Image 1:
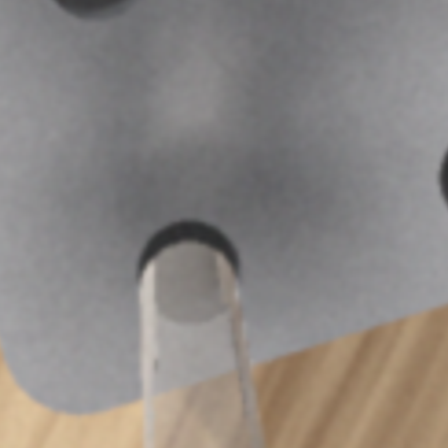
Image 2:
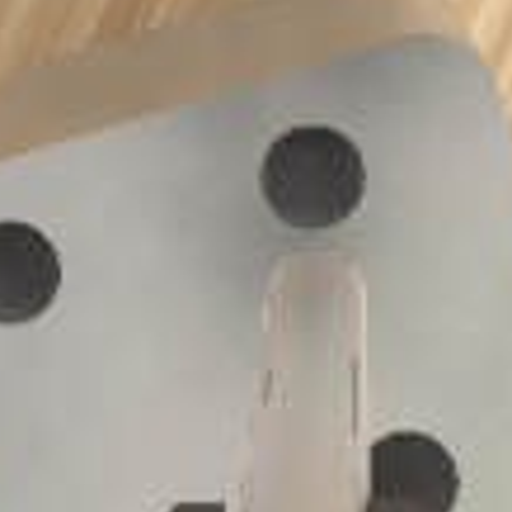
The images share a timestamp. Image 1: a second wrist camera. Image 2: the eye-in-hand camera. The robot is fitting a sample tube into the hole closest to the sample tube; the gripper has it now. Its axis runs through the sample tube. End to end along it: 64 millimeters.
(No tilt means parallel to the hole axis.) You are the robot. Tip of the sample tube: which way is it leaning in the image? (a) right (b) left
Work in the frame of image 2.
a
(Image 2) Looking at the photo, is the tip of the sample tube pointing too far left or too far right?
It's pointing too far right.
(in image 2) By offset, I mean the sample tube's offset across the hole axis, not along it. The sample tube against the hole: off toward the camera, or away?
away
